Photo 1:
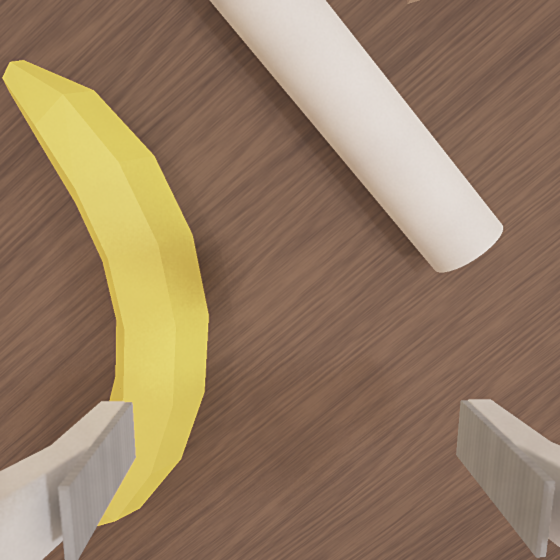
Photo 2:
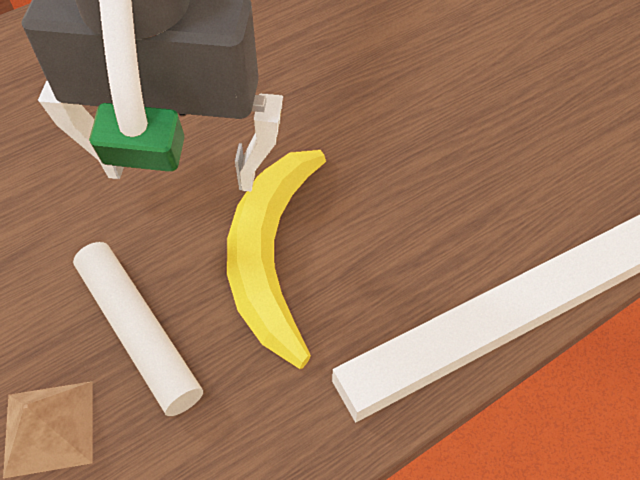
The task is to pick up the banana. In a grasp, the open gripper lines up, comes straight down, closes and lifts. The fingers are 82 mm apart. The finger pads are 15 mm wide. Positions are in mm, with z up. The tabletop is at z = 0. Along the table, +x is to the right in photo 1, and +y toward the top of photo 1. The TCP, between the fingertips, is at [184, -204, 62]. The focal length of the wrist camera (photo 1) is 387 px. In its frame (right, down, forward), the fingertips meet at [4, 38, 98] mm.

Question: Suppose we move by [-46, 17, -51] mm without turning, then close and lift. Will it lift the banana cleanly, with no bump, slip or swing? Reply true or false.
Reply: true

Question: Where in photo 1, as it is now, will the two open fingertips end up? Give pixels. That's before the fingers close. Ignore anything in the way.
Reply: [55, 315] and [275, 315]
